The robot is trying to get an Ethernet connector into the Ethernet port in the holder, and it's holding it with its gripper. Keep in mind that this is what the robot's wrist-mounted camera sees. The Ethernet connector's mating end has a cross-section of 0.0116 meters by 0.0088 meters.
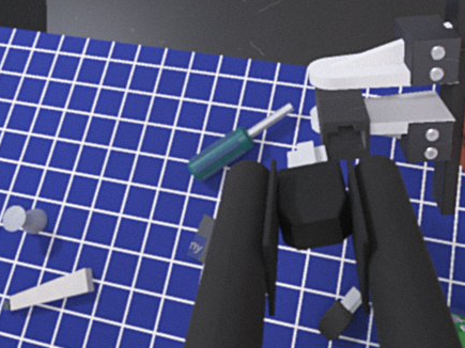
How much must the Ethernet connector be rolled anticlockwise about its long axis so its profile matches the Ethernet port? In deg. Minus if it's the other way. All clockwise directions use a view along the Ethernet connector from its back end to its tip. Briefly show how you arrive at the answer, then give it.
Across its tip, its midline runs from (289, 161) to (325, 154)
Matched to the Ethernet port, that would run from (289, 159) to (326, 156)
So it's rolled about 8° anticlockwise
Answer: -8

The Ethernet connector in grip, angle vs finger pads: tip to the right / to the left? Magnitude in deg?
left, 2 deg

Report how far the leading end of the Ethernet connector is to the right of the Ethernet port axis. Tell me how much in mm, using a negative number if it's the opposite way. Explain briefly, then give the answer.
Tip at (307, 157), Ethernet port at (346, 140)
Gap along the axis ≈ 7.1 mm
Pushed straight in, it lands at (306, 145)
Its miss has a component of 40.0 px to the left
Scale that way ≈ 3.09 px/mm
Offset = 40.0 / 3.09 = 12.9 mm
Answer: -12.9

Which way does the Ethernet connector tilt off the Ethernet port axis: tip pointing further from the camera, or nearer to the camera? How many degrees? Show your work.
Tip at (307, 157)
30 mm back along its center line: (314, 209)
If it were straight, that would be at (313, 222)
The difference has a component of 12.7 px nearer to the camera
At about 3.03 px/mm, that's 12.7 / 3.03 = 4.2 mm
Its back end leans asin(4.2 / 30) = 8° that way, so its tip points further from the camera
Answer: further, 8 deg

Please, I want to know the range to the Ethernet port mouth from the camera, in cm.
17.5 cm

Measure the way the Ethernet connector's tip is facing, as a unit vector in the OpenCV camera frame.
[-0.01, -0.30, 0.96]

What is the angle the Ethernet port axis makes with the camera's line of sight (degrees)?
33 deg

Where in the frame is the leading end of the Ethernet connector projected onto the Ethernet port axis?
(349, 153)
